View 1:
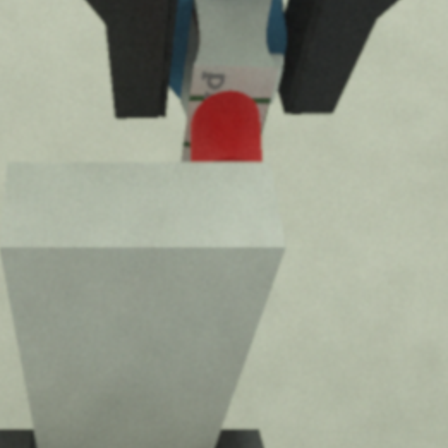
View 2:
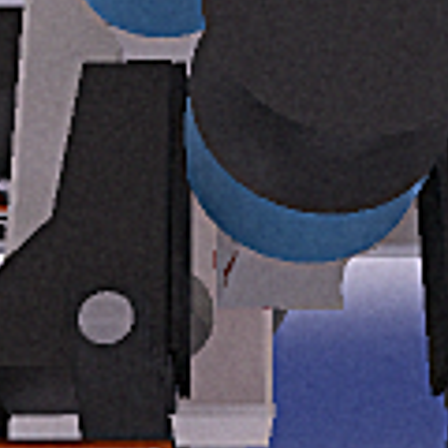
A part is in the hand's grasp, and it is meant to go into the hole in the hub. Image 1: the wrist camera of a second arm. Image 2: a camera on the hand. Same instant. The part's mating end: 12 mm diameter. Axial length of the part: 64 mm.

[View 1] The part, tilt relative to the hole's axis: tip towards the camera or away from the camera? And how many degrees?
Away, 1 degree

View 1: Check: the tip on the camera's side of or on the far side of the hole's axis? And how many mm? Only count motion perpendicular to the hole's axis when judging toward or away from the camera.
Far side, 5 mm

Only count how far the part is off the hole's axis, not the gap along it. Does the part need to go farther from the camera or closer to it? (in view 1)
Closer to the camera, by 5 mm.

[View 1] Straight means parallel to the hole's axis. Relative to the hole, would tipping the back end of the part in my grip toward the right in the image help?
No

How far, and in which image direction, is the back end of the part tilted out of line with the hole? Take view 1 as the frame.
4° to the right
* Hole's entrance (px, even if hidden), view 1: [155, 234]
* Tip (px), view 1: [226, 185]
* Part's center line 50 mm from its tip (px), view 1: [221, 5]
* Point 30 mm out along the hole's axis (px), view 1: [148, 110]
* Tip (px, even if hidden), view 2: [263, 264]
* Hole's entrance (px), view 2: [161, 314]
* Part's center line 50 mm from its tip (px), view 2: [326, 77]
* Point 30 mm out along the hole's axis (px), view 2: [153, 226]
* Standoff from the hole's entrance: 13 mm
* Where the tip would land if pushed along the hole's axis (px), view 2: [259, 300]
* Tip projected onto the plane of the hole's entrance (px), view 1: [234, 244]

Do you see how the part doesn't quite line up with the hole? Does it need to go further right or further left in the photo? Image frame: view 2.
It needs to go further left.
